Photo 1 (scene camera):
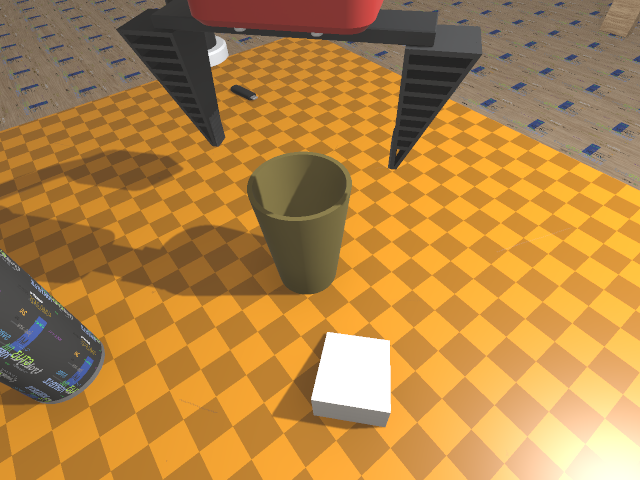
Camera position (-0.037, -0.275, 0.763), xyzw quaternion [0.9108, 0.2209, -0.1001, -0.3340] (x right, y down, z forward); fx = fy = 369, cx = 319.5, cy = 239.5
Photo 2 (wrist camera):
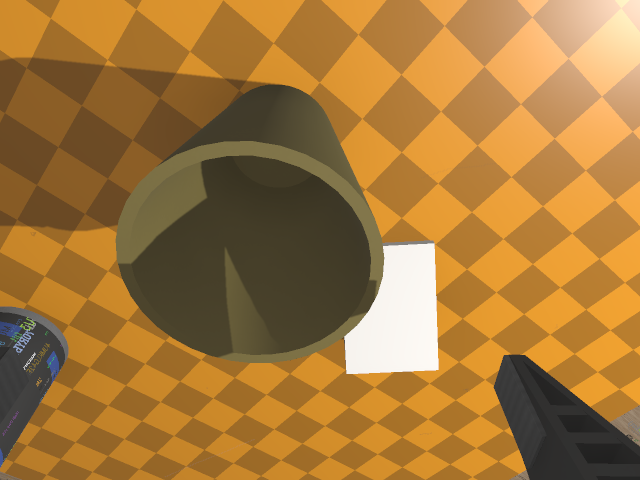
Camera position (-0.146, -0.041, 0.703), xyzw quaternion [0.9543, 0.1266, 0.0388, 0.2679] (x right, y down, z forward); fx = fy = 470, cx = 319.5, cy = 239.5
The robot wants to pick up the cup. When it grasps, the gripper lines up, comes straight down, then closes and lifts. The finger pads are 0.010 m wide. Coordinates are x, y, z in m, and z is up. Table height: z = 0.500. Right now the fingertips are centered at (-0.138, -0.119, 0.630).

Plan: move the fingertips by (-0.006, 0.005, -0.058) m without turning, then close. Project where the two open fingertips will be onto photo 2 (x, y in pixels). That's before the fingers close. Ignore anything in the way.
(101, 211) and (430, 218)

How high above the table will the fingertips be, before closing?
0.072 m

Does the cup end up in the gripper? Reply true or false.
true

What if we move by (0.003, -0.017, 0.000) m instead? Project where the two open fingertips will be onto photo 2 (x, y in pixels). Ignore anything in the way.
(39, 416) and (476, 421)

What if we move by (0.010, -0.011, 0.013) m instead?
(42, 455) and (535, 460)

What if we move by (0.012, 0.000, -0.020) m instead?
(114, 316) and (516, 322)

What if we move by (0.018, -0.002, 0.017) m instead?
(72, 454) and (605, 460)

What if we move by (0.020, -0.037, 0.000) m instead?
(109, 476) and (501, 479)

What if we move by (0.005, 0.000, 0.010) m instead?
(23, 404) and (535, 410)
